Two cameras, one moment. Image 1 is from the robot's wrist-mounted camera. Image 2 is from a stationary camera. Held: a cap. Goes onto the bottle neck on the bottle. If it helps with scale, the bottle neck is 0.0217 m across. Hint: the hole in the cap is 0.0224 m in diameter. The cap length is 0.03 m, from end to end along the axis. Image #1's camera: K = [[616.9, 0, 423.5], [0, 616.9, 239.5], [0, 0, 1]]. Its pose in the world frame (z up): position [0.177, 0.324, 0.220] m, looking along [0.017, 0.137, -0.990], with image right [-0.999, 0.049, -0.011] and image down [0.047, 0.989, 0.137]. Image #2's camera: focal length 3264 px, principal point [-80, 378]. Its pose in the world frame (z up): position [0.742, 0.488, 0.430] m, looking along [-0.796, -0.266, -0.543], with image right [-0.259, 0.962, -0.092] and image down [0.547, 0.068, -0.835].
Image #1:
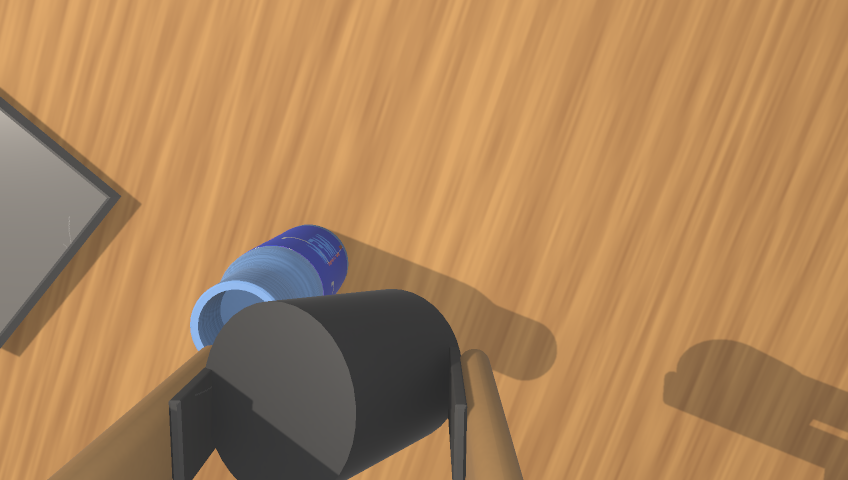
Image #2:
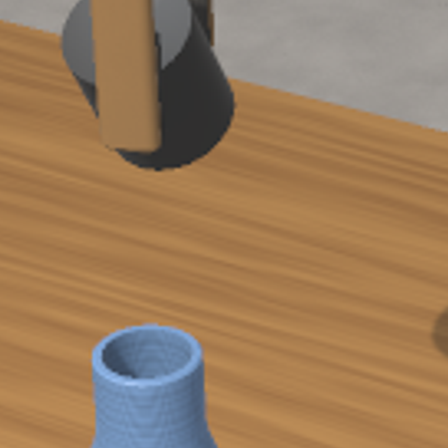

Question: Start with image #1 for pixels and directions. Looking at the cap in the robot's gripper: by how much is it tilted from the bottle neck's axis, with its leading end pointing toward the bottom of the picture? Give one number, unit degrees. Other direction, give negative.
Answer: 8

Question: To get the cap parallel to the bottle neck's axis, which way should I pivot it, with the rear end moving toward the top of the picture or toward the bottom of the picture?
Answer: down

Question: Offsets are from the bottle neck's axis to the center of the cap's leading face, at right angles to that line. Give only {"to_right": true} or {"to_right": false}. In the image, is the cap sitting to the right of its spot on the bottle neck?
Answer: {"to_right": true}

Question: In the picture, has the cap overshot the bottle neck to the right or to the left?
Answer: It has overshot to the right.

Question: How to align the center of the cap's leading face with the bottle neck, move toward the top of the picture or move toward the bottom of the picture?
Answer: down

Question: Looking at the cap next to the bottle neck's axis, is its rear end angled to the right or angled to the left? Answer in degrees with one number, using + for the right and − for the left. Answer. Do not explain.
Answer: -28

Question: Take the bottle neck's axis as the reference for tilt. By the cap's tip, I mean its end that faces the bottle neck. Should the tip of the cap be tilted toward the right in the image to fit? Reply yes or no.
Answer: no
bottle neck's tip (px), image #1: [237, 328]
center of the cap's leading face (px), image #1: [394, 364]
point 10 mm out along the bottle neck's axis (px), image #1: [222, 341]
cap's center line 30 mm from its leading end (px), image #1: [274, 401]
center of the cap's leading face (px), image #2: [171, 115]
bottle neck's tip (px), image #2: [146, 353]
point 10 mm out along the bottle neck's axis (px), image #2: [144, 310]
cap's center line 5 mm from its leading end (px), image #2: [164, 101]
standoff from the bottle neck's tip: 32.0 mm
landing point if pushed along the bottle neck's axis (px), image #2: [179, 253]
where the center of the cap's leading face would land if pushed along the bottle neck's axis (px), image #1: [403, 316]

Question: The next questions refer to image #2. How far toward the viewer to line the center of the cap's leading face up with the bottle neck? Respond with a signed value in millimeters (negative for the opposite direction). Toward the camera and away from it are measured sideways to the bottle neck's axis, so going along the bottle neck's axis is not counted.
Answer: 36.8

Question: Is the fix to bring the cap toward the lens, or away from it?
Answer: Toward the lens, 36.8 mm.
